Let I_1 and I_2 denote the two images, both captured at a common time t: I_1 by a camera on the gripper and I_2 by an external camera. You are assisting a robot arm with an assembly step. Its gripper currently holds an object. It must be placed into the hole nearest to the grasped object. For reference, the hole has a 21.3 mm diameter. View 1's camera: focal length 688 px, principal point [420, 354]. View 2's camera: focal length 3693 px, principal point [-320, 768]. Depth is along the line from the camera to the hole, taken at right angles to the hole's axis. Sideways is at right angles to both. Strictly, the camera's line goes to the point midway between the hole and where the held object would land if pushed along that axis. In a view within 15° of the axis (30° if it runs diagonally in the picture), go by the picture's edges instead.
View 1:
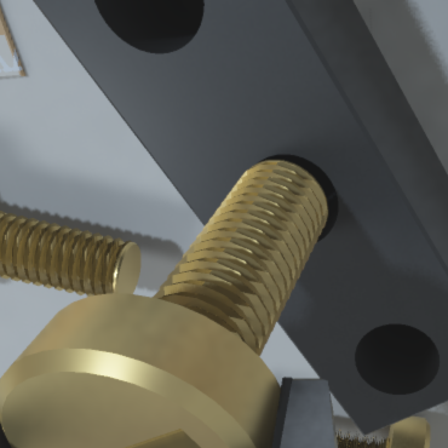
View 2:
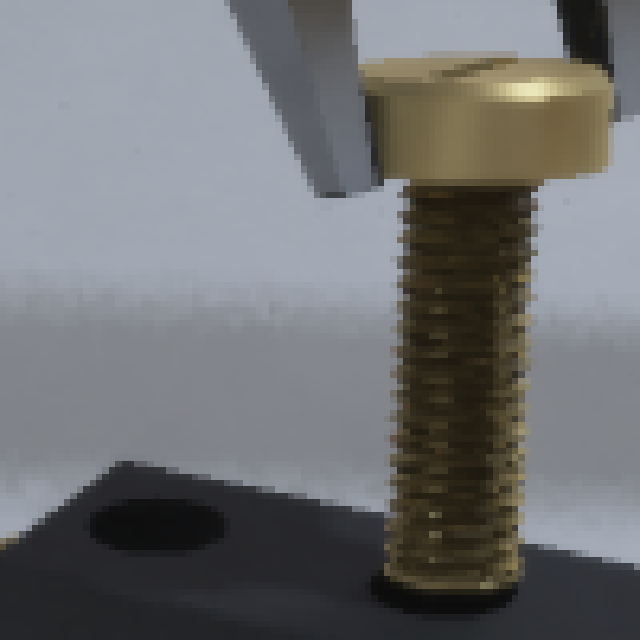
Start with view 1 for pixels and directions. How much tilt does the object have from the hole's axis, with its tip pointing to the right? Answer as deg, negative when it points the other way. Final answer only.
0
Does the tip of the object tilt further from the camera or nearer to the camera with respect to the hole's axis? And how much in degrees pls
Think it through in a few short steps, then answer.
If it were straight, the object would be seen about 24° from end-on
It's seen about 35° from end-on
Its back end leans 35 - 24 = 11° further from the camera, so its tip points nearer to the camera
Final answer: nearer, 11°
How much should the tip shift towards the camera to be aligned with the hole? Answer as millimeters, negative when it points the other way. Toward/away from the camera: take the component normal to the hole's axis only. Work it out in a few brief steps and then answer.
View 1: tip at [284, 200], hole at [290, 202]
View 2: tip at [452, 577], hole at [443, 586]
Let g be the gap along the axis, d the offset away from view 1's camera, and s the offset to the right in view 1
s ≈ -1.2 mm
In view 1 it looks 0.2 mm out along the axis: 0.41 g + 0.91 d + 0.01 s = 0.2
In view 2 it looks 1.4 mm out along the axis: 0.91 g + 0.42 d - 0.03 s = 1.4
Solving: g = 1.8 mm, d = -0.6 mm
Final answer: -0.6
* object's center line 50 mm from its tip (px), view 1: [192, 353]
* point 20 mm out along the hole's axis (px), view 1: [269, 239]
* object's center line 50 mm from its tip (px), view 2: [467, 232]
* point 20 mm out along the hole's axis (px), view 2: [449, 459]
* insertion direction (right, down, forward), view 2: [0.05, 0.88, 0.46]
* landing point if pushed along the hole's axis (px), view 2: [452, 588]
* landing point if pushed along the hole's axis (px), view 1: [286, 197]
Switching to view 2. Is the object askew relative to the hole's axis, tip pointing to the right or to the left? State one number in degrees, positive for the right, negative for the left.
0
